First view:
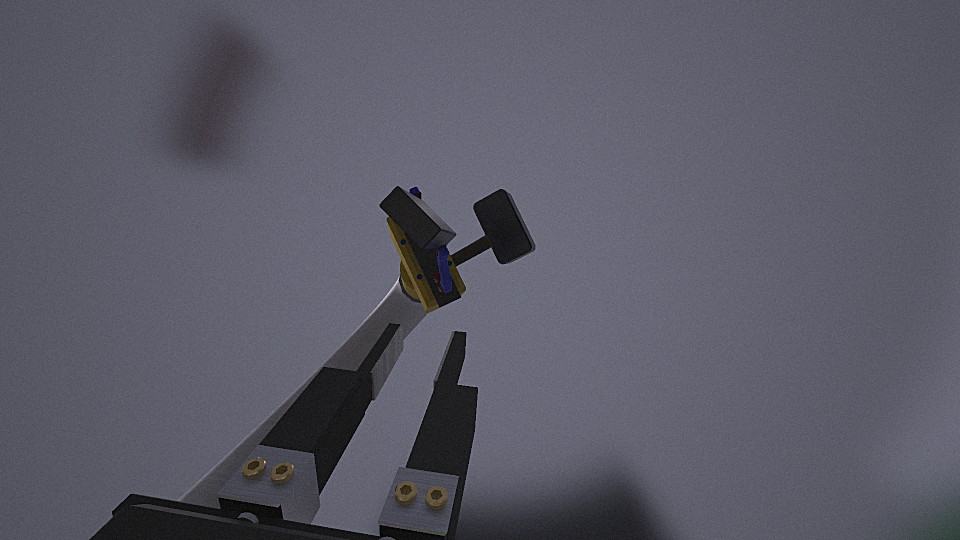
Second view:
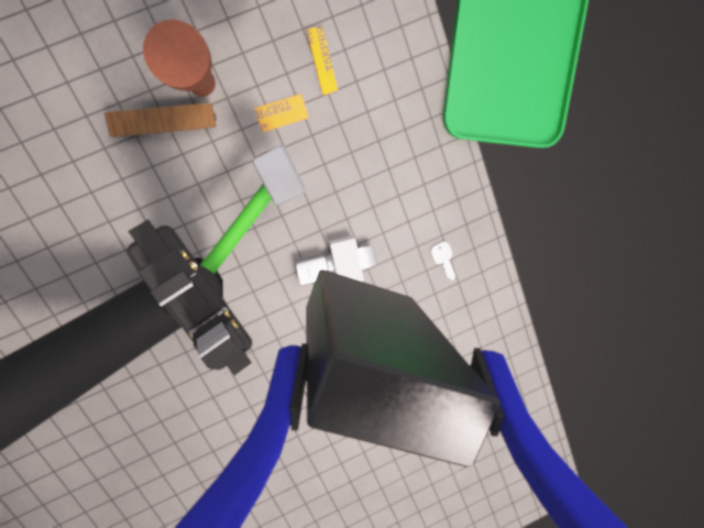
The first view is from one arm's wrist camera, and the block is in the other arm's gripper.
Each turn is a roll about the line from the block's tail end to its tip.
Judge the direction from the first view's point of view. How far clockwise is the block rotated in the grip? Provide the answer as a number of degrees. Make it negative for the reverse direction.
-18

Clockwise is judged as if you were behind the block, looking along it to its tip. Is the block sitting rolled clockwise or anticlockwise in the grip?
Clockwise

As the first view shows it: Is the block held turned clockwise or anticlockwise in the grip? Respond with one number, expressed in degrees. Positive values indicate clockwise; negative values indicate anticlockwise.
-18
